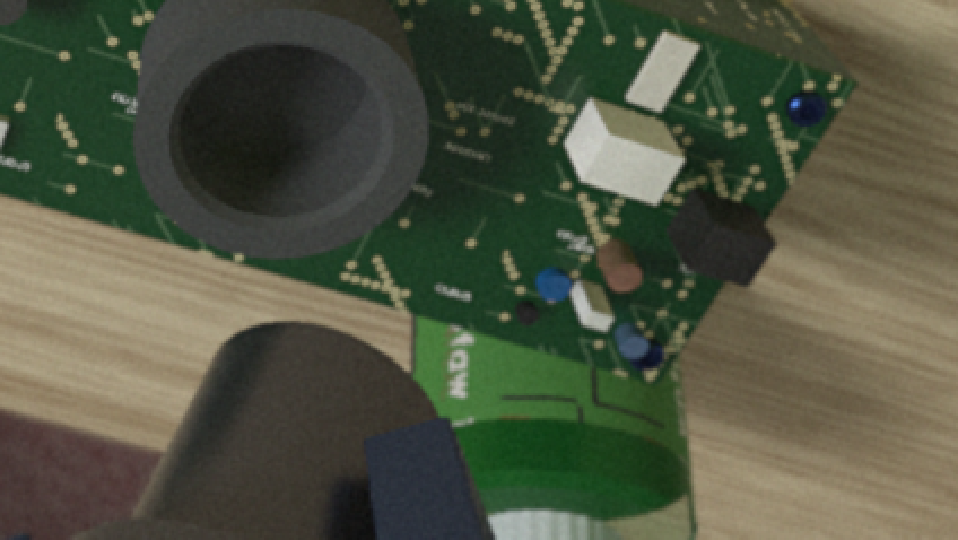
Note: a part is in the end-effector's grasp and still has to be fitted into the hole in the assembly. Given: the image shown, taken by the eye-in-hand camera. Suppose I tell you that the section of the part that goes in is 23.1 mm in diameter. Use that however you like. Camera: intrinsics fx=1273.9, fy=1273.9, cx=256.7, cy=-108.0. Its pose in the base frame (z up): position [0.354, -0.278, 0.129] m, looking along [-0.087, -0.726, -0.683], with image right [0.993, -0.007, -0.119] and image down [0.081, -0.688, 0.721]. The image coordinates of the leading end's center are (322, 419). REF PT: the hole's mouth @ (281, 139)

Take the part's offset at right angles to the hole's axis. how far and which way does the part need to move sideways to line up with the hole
1 mm left

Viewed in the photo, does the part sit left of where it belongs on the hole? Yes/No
No

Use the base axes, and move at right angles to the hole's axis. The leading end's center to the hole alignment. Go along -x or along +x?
-x

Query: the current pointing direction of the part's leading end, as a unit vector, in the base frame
[0.23, -0.33, -0.91]

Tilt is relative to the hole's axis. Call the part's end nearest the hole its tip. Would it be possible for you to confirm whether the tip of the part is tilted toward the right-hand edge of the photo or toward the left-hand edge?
It is tilted toward the right-hand edge.

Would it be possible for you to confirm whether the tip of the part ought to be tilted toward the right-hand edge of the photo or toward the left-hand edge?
It ought to be tilted toward the left-hand edge.

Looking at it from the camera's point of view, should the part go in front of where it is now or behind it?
front

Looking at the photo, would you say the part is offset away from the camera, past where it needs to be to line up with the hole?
Yes

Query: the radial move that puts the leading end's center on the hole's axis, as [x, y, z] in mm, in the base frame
[-1.9, 4.7, -1.7]

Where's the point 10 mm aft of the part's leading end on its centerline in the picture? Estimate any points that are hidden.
(288, 508)

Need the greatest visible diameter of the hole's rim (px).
204

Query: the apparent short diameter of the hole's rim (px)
171

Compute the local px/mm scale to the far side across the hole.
7.1

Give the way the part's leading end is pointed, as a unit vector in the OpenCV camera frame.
[0.34, -0.41, 0.85]

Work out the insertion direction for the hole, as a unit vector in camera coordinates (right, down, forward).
[-0.04, -0.39, 0.92]

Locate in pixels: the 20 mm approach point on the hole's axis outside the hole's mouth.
(292, 250)

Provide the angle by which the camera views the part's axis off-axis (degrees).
50

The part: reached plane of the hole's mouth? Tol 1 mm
no

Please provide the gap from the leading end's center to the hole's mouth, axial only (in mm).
38

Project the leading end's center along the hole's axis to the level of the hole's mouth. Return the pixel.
(295, 174)
